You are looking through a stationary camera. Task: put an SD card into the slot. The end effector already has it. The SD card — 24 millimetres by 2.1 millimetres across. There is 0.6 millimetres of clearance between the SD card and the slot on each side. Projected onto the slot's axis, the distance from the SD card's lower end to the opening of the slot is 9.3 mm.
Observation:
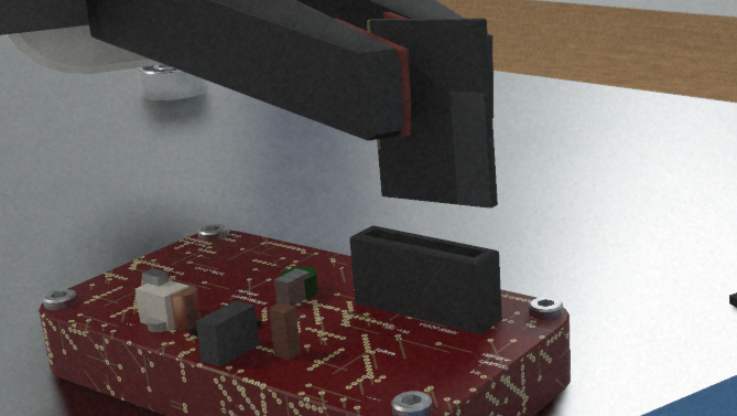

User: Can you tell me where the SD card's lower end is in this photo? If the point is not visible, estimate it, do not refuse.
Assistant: [438, 201]
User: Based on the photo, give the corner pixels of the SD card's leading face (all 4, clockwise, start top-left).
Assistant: [381, 196], [388, 194], [497, 205], [491, 208]
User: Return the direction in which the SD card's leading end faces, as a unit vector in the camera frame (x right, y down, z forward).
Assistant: [0.07, 0.97, 0.25]
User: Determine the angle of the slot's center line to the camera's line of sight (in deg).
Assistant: 69 degrees
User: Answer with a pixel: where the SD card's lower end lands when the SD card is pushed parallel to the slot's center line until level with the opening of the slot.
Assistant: [441, 249]
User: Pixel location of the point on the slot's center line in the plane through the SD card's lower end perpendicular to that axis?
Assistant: [419, 194]
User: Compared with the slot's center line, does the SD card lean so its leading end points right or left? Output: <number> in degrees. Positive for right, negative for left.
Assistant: 1
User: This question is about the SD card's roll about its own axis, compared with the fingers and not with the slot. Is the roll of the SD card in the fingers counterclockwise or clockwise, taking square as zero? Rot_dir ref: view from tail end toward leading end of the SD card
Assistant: Counterclockwise
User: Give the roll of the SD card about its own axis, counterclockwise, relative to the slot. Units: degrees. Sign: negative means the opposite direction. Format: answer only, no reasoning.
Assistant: 0
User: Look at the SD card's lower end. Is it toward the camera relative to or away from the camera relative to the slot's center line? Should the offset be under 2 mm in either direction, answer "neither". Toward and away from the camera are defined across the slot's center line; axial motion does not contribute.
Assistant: Toward
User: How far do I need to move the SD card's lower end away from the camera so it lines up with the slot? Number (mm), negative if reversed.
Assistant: 4.2
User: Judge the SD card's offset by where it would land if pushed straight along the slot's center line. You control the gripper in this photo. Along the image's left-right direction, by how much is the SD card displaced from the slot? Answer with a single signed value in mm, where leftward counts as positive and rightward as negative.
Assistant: -3.3 mm
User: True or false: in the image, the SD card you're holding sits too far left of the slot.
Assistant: False
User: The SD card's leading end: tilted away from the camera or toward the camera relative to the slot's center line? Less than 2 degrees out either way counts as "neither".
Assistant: Toward
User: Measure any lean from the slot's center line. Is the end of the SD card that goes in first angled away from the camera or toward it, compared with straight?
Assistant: toward
